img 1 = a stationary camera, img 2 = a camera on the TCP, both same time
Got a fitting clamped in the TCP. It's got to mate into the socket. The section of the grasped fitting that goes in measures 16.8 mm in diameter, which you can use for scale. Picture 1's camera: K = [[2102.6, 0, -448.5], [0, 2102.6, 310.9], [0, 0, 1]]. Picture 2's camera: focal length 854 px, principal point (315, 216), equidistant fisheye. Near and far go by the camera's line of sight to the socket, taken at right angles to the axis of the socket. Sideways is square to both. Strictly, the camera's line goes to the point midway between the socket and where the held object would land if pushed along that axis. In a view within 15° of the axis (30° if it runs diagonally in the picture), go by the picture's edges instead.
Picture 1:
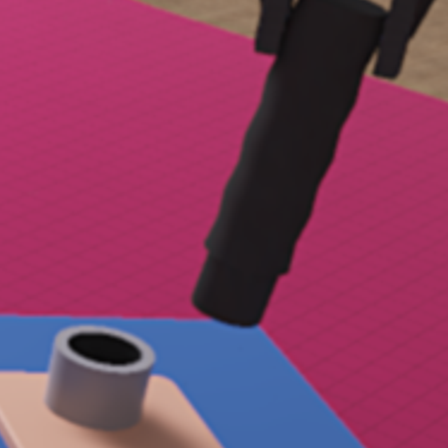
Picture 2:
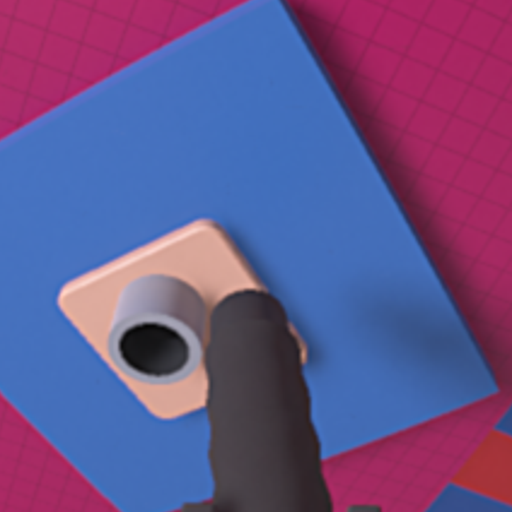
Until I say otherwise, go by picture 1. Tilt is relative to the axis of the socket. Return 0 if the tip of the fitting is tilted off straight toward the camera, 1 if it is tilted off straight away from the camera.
0
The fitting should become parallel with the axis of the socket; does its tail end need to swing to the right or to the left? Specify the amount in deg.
6.7° left
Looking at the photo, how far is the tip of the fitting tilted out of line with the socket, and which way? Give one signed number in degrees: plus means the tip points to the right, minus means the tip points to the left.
-6.7°
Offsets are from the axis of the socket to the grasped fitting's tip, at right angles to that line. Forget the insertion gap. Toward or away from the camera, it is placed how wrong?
Too far away from the camera
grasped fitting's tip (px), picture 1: (225, 311)
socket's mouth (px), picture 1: (104, 348)
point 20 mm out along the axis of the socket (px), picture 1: (121, 270)
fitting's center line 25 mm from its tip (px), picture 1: (262, 214)
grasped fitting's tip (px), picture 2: (248, 319)
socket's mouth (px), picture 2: (153, 350)
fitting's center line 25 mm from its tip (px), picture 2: (257, 393)
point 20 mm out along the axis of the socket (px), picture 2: (142, 408)
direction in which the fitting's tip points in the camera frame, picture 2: [-0.13, -0.47, 0.87]
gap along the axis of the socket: 9 mm
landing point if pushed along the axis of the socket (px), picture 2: (250, 295)
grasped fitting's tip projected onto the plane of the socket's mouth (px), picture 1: (217, 344)
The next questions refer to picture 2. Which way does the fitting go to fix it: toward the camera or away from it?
Away from the camera, 20 mm.
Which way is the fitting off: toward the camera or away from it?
Toward the camera, 20 mm.
